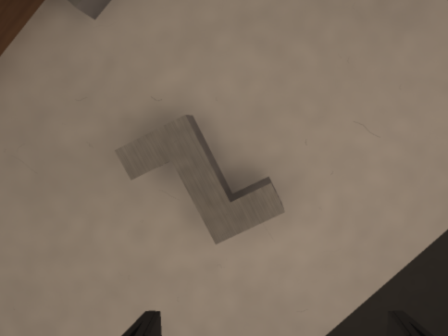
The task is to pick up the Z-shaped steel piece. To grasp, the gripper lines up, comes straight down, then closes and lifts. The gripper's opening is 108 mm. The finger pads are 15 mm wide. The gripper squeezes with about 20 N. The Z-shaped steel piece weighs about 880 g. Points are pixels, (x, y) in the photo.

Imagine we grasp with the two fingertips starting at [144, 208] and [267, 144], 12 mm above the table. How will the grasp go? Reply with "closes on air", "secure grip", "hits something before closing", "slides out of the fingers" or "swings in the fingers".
secure grip
